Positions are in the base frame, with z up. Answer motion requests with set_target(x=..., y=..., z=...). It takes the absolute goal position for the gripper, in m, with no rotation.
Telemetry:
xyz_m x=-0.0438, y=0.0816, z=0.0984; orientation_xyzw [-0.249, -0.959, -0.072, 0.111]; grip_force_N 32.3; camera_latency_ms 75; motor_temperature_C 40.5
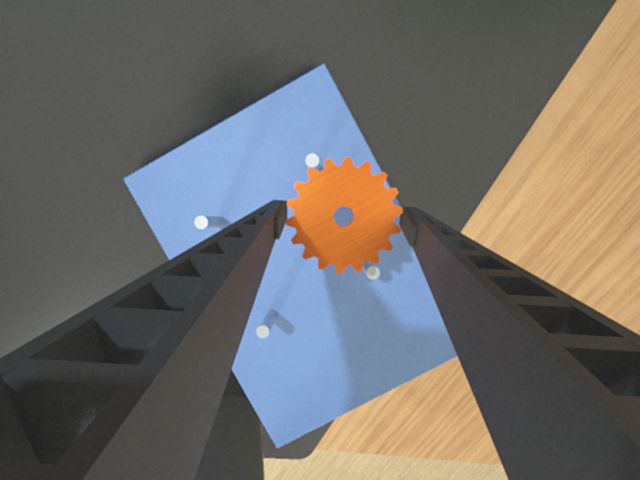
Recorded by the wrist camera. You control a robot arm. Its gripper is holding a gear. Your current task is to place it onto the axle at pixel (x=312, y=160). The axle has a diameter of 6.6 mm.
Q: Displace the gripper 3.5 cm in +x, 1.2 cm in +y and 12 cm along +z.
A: set_target(x=-0.0088, y=0.0936, z=0.2184)
